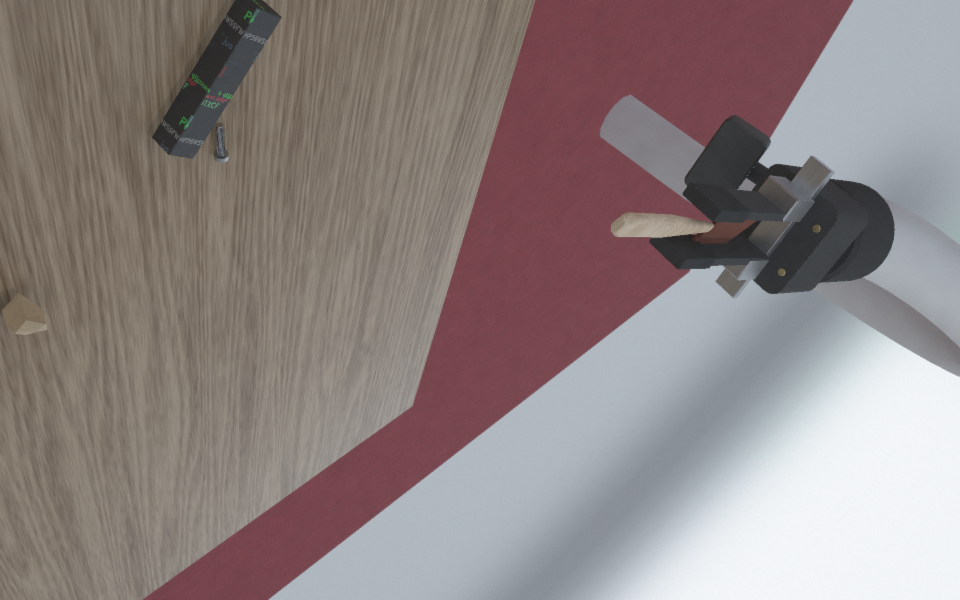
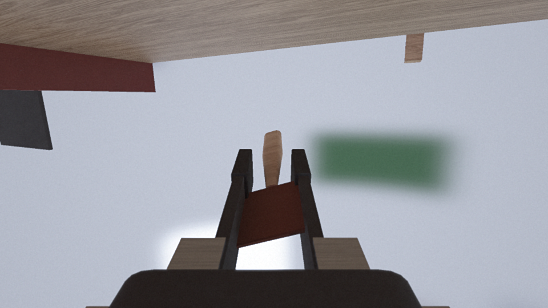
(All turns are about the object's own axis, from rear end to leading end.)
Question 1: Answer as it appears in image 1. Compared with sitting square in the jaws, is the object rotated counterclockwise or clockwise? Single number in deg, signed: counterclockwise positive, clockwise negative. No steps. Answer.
-17

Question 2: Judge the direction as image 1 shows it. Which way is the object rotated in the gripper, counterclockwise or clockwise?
Clockwise
